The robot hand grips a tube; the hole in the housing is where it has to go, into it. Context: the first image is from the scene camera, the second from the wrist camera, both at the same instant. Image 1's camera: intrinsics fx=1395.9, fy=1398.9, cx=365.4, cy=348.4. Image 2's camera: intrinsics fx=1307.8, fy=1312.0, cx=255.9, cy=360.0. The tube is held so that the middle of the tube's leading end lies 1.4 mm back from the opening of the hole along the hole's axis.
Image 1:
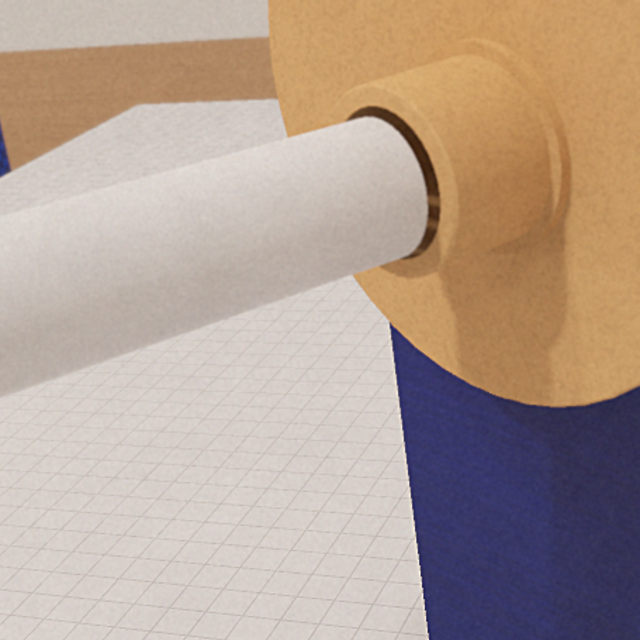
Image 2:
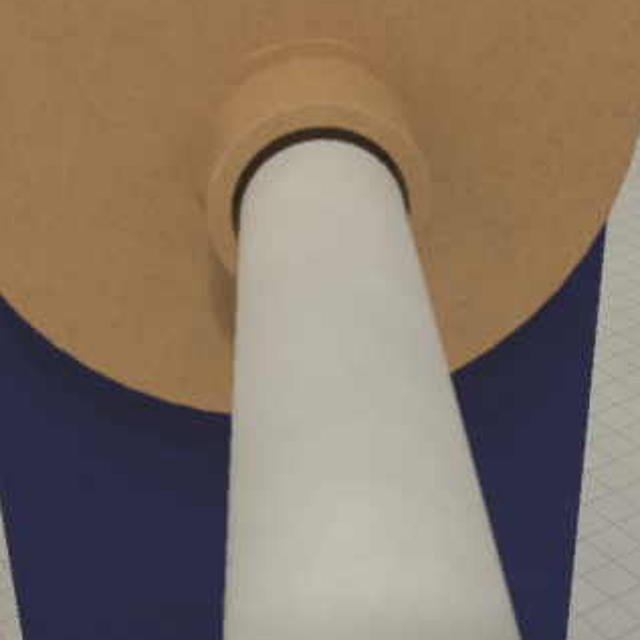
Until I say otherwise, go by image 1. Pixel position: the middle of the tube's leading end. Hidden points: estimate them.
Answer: (380, 188)

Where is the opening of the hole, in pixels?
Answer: (386, 183)

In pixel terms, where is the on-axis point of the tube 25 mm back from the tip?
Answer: (237, 233)

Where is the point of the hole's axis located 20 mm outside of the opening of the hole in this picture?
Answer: (277, 223)

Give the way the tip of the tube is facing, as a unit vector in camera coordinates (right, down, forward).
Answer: [0.78, -0.30, 0.55]

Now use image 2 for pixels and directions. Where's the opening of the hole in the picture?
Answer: (320, 212)

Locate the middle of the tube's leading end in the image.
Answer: (322, 219)

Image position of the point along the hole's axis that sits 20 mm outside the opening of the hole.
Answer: (332, 280)

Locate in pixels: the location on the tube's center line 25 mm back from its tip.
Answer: (331, 302)

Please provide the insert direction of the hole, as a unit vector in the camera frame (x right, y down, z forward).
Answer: [-0.03, -0.49, 0.87]

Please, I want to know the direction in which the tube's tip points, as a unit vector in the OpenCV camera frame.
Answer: [0.00, -0.46, 0.89]

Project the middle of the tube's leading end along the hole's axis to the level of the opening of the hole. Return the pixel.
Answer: (321, 214)

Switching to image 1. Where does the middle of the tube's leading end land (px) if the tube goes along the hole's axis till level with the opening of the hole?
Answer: (387, 186)

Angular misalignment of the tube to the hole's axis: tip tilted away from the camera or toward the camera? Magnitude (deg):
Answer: 1° toward

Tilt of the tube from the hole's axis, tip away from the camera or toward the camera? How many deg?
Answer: 1° toward
